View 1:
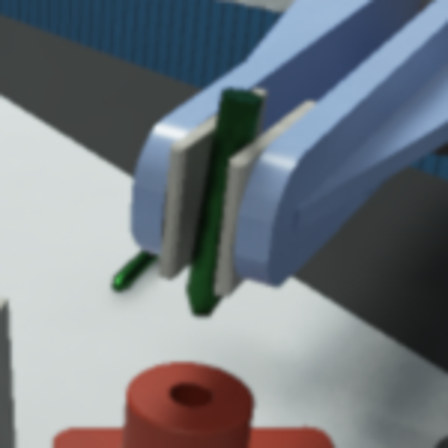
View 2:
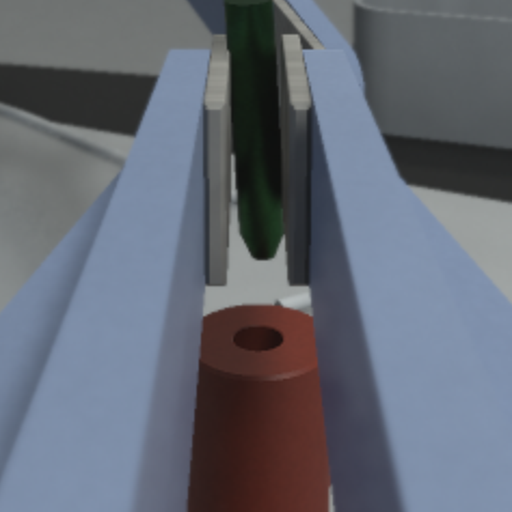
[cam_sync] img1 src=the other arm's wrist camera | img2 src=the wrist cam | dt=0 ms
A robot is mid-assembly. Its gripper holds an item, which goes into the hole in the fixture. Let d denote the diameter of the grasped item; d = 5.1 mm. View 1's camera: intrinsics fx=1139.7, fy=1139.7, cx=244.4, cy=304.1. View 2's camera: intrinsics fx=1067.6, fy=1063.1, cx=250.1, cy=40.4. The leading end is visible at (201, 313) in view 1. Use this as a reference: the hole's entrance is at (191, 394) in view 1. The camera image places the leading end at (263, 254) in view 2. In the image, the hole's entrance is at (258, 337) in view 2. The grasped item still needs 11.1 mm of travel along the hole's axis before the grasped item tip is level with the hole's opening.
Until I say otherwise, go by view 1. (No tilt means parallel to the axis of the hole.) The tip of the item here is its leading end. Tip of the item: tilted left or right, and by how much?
Left by 4°
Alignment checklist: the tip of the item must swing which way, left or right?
right
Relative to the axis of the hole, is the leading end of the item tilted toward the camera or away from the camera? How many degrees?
Toward, 1 degree
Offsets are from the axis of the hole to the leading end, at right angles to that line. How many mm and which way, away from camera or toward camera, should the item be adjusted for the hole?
1.9 mm toward the camera.
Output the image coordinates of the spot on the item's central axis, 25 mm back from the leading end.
(236, 127)
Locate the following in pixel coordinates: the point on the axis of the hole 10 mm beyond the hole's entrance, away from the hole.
(198, 328)
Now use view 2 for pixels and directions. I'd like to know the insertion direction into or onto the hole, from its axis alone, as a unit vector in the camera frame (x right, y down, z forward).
[0.00, 0.97, 0.23]
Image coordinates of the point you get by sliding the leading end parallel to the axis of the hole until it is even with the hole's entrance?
(263, 345)
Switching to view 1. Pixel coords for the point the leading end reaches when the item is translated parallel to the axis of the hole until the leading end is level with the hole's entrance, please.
(192, 386)
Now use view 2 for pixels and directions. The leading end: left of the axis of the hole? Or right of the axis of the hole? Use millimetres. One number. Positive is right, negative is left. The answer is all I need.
0.6
